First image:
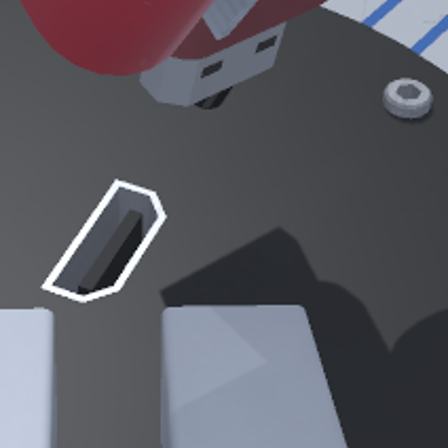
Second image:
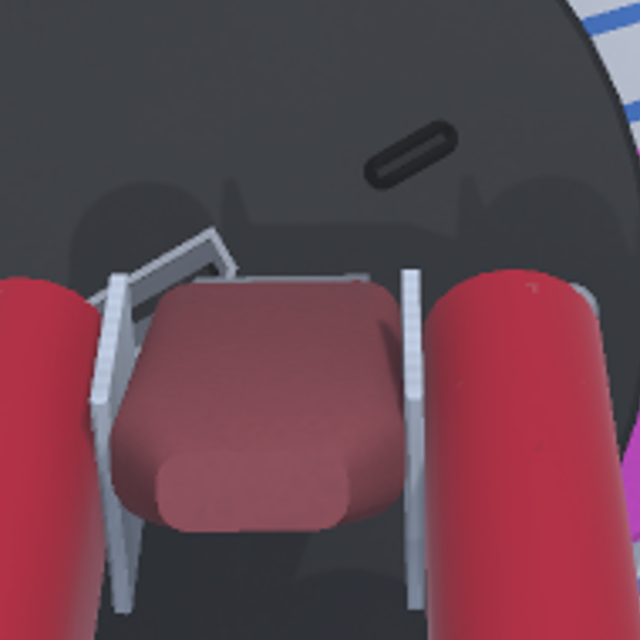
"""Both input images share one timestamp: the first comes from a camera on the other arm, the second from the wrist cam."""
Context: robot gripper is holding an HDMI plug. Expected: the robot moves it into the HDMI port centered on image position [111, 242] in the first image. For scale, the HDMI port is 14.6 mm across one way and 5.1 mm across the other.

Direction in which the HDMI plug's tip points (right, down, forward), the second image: [0.00, -0.30, 0.95]
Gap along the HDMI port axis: 14 mm
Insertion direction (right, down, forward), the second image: [0.02, -0.11, 0.99]
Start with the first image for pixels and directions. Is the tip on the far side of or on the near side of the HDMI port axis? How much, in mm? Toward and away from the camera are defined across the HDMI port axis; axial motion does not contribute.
Far side, 8 mm
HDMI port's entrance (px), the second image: (153, 304)
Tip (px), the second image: (282, 302)
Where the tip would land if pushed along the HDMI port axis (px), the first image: (208, 186)
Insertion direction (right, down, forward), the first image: [0.01, 0.76, 0.65]
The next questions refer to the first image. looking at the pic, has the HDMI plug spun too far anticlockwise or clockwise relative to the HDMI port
clockwise
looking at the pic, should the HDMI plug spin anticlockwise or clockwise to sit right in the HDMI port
anticlockwise
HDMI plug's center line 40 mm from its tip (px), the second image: (256, 464)
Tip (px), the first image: (215, 71)
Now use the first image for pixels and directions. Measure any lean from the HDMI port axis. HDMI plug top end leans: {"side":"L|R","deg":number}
{"side":"R","deg":8}
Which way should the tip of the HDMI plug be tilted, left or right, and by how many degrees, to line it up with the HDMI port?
Right, 8 degrees
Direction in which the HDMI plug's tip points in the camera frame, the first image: [-0.12, 0.64, 0.76]
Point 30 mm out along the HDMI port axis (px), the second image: (107, 328)
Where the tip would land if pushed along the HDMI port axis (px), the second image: (291, 292)
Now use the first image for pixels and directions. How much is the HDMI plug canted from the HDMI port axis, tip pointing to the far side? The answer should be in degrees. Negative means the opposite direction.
9
